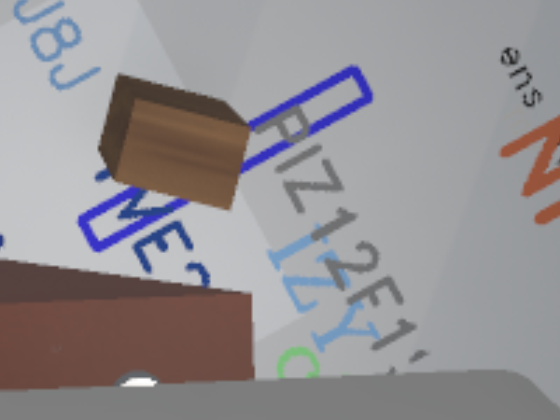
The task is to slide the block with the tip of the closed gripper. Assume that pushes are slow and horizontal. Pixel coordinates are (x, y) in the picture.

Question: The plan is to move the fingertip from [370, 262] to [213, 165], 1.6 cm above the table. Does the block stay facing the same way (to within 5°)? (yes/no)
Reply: yes
